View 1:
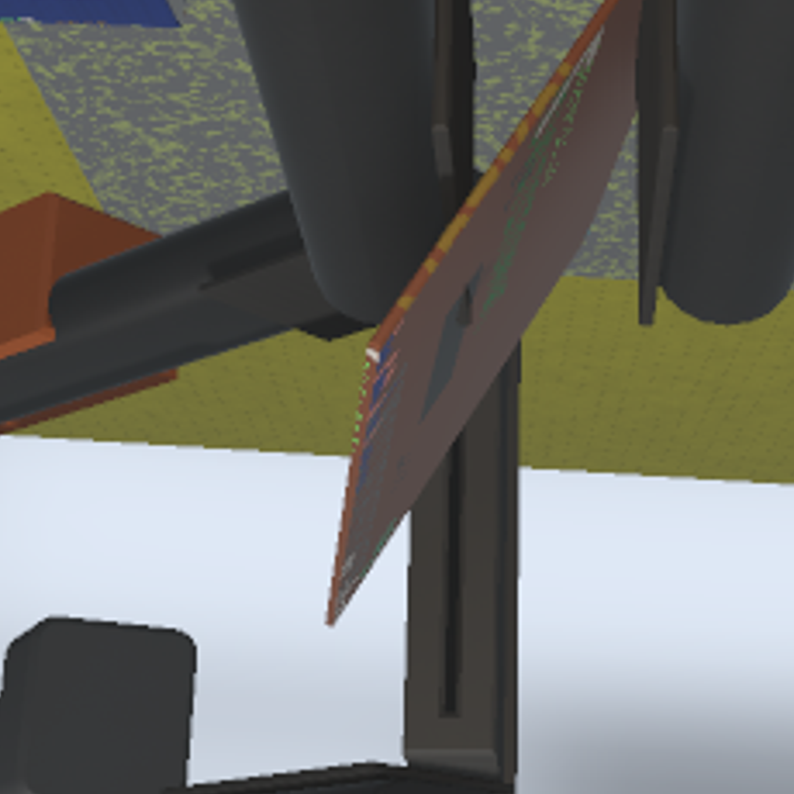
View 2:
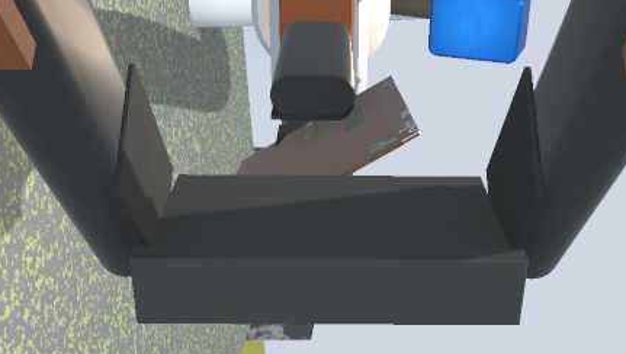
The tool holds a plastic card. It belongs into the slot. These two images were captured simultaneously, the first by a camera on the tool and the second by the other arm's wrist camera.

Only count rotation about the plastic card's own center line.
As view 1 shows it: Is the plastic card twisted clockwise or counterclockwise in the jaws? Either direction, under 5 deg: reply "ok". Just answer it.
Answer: clockwise

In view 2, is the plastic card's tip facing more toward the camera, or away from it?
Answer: toward
